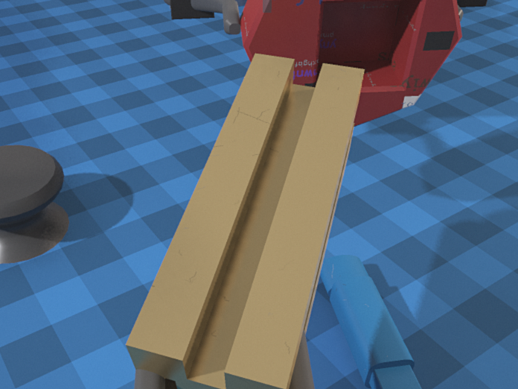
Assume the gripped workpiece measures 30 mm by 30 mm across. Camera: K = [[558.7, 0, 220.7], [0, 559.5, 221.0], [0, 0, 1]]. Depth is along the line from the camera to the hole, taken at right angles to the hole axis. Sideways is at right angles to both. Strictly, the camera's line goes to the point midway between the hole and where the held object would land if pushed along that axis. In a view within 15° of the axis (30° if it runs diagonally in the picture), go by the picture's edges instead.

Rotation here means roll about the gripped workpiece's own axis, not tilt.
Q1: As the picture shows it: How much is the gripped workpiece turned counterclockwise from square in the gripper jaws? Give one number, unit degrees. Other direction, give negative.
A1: 1

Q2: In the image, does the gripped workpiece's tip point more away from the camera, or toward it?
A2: away

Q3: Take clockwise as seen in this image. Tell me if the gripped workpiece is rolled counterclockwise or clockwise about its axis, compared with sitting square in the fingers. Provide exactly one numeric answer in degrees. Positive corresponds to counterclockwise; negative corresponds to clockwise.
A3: 1
